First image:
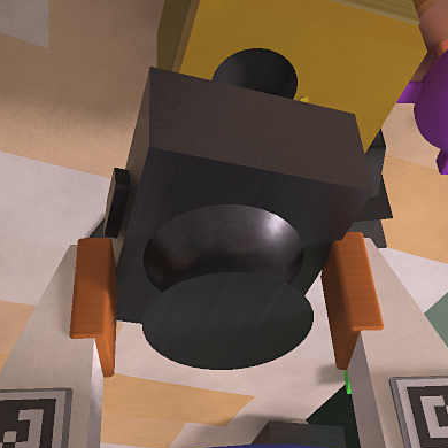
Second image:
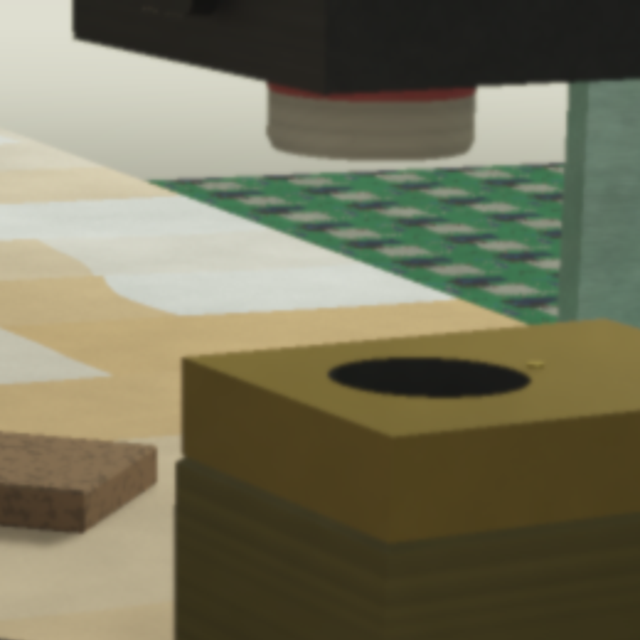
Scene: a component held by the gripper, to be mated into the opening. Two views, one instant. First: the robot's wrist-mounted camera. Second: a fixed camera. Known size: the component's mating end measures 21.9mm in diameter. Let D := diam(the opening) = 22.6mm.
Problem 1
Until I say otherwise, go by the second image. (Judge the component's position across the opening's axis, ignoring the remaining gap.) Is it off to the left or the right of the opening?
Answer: left
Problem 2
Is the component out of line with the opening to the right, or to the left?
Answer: left
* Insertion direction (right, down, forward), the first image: [-0.05, -0.84, 0.54]
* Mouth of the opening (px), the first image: (253,87)
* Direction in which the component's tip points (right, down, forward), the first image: [-0.05, -0.84, 0.54]
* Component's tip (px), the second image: (370,147)
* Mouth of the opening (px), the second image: (429,377)
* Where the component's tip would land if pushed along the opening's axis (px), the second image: (363,390)
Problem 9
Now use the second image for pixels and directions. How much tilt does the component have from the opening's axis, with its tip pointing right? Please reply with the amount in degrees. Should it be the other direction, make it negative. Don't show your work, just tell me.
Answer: 0.3
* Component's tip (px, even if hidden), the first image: (216,158)
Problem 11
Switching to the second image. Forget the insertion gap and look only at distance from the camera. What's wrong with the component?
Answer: Too close to the camera.
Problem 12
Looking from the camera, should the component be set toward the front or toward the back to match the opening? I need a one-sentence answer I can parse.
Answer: It should be set toward the back.
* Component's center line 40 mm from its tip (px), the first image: (225,292)
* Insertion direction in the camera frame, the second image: [-0.03, 0.94, 0.34]
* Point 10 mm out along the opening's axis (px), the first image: (257,113)
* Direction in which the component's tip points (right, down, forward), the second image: [-0.02, 0.94, 0.34]
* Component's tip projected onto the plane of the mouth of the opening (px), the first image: (211,89)
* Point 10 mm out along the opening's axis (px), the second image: (432,286)
